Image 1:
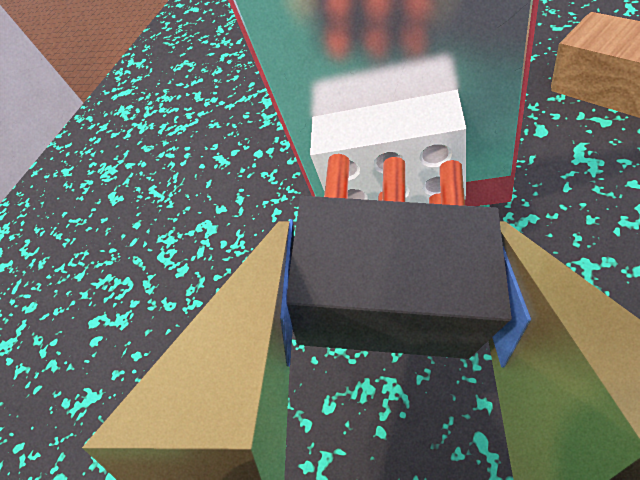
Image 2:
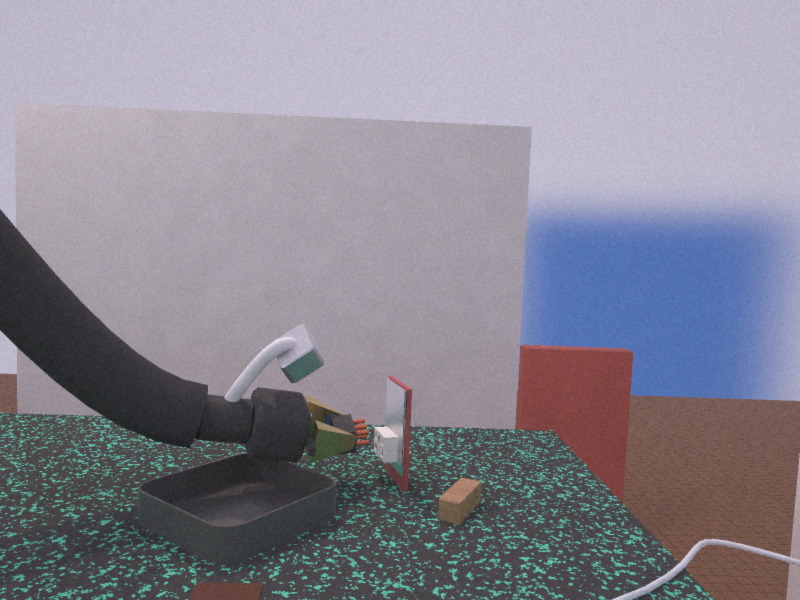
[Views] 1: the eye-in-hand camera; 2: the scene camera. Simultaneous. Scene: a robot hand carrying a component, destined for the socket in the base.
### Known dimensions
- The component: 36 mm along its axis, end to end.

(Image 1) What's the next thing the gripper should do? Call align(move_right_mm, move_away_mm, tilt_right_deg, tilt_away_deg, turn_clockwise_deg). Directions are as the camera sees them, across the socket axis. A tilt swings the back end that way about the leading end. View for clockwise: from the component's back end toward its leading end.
align(0.3, 15.5, 4, -5, -14)
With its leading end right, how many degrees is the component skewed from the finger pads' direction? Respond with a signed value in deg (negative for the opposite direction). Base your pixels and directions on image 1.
4.5
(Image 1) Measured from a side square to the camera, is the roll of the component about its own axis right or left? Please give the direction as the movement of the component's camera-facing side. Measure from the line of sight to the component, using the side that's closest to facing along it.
Right
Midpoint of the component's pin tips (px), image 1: [391, 180]
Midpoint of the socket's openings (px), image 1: [392, 178]
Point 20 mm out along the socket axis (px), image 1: [396, 238]
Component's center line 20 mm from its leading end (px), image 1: [389, 259]
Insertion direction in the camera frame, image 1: [0.03, -0.82, 0.56]
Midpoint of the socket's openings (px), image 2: [378, 444]
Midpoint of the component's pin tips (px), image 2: [366, 431]
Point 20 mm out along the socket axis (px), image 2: [361, 445]
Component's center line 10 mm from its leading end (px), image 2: [357, 432]
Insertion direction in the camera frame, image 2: [0.95, 0.01, 0.31]
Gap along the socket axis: 14.7 mm
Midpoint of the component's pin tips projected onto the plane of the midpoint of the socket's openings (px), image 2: [379, 430]
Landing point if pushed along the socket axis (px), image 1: [387, 136]
